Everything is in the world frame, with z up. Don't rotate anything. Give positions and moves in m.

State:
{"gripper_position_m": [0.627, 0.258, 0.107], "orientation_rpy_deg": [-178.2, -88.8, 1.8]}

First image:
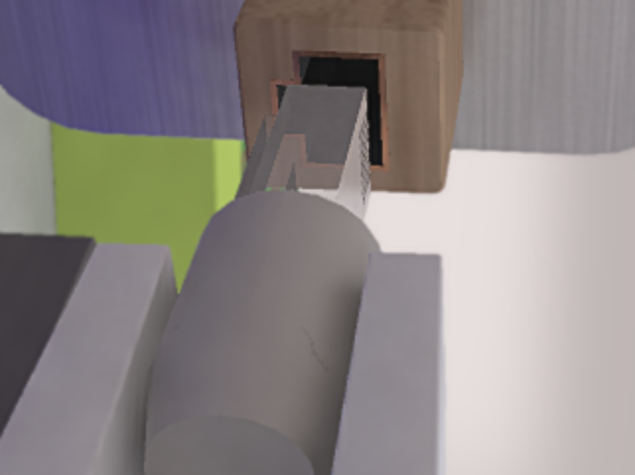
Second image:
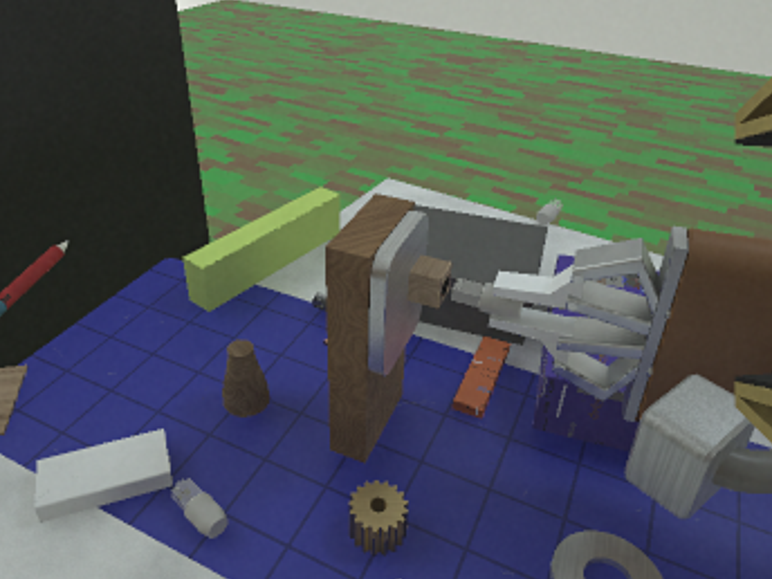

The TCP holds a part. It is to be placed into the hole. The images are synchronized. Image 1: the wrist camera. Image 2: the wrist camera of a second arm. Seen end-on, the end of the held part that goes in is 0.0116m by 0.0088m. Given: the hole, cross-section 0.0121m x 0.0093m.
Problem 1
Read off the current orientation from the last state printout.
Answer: [-178.2, -88.8, 1.8]

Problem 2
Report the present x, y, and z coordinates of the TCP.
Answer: [0.627, 0.258, 0.107]

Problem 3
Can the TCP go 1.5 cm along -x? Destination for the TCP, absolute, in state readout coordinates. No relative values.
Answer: [0.612, 0.258, 0.107]
